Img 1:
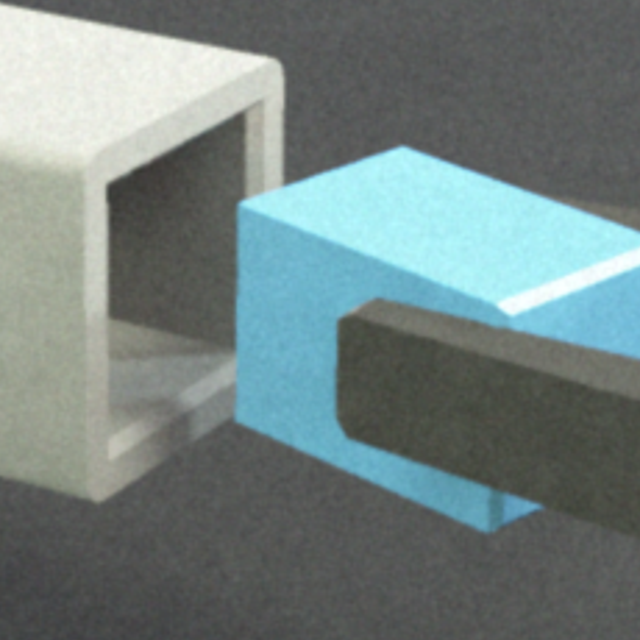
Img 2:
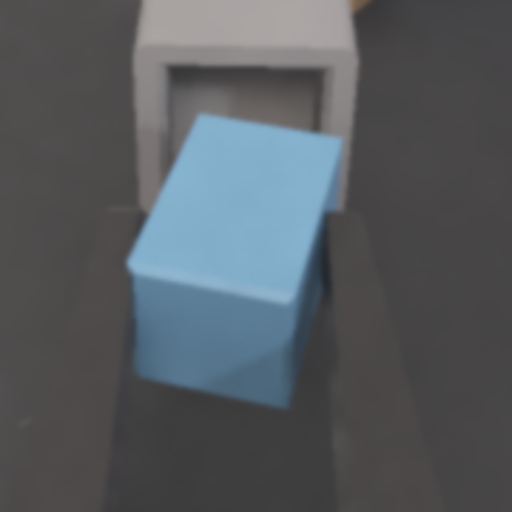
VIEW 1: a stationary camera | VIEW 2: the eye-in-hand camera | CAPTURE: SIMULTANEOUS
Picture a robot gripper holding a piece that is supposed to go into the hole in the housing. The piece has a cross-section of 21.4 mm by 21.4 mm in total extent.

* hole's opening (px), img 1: (187, 276)
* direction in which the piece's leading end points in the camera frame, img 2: [0.24, -0.55, 0.80]
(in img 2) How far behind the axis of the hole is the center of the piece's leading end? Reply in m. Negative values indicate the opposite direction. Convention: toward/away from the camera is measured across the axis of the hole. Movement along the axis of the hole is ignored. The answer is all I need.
-0.0006
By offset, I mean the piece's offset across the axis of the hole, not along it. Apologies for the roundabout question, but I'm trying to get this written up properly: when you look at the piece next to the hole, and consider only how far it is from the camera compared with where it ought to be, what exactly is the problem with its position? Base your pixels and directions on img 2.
It's too close to the camera
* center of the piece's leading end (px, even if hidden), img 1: (312, 279)
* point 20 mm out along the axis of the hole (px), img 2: (243, 220)
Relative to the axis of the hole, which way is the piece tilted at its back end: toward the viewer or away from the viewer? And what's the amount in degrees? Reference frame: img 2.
0°
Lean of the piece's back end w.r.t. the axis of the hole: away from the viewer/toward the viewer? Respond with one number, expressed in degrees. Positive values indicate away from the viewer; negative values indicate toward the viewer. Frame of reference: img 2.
0
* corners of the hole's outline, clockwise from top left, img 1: (114, 192), (257, 114), (256, 354), (116, 443)
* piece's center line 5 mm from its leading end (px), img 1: (351, 295)
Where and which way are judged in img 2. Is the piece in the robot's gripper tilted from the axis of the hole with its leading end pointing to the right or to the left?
right
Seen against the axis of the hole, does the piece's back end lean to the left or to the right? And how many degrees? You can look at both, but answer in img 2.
14° left
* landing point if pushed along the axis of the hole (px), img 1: (209, 256)
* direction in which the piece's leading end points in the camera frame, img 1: [-0.69, -0.23, 0.69]
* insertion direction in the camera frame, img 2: [0.00, -0.56, 0.83]
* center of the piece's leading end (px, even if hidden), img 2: (269, 178)
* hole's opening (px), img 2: (244, 136)
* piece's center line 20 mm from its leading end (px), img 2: (235, 269)
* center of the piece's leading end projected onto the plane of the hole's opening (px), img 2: (268, 132)
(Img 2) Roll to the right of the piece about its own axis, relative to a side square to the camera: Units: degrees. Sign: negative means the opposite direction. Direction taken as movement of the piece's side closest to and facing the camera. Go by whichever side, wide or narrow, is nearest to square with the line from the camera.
-14
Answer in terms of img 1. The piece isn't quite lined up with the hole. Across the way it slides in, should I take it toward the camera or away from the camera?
toward
